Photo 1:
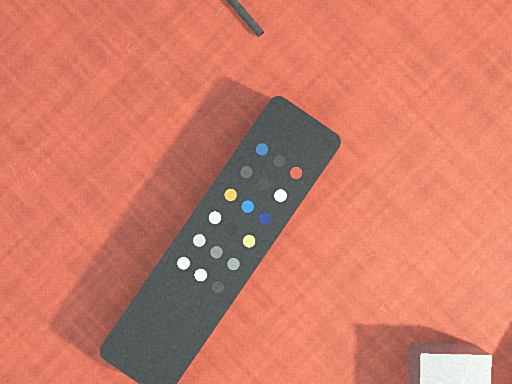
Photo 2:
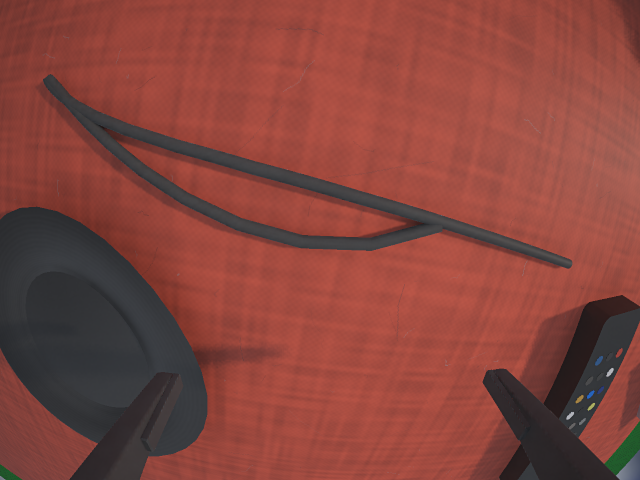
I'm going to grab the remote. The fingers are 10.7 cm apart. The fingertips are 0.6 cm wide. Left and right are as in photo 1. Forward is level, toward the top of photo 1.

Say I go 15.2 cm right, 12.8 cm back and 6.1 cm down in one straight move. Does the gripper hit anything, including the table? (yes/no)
yes
